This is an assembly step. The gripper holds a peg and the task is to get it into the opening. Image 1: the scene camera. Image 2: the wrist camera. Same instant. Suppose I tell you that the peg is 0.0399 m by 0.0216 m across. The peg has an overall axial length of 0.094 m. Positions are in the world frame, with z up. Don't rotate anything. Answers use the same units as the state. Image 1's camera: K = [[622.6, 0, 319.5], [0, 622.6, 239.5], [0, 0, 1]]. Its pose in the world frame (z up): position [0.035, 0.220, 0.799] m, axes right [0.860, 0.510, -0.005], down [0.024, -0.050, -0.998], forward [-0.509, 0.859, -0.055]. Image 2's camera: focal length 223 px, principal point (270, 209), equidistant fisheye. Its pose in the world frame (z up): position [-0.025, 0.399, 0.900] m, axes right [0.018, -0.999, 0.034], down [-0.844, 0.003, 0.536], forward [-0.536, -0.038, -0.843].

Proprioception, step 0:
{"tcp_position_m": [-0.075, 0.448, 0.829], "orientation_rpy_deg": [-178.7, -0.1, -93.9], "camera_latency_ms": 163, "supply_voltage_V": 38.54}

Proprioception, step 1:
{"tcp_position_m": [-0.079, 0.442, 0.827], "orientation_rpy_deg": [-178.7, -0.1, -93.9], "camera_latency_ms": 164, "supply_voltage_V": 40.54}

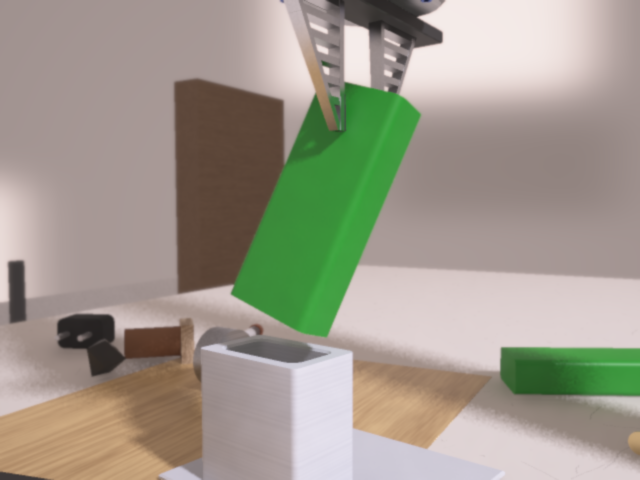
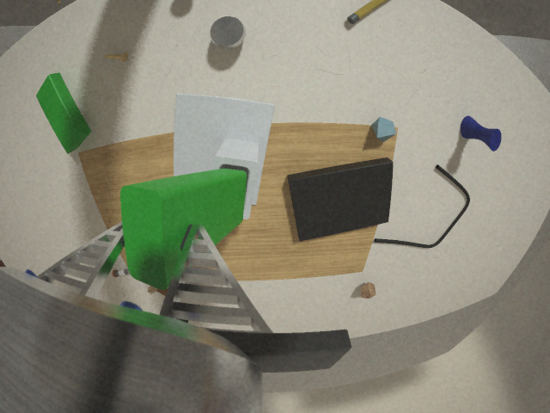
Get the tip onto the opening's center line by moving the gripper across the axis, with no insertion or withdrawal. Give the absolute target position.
[-0.081, 0.443, 0.827]
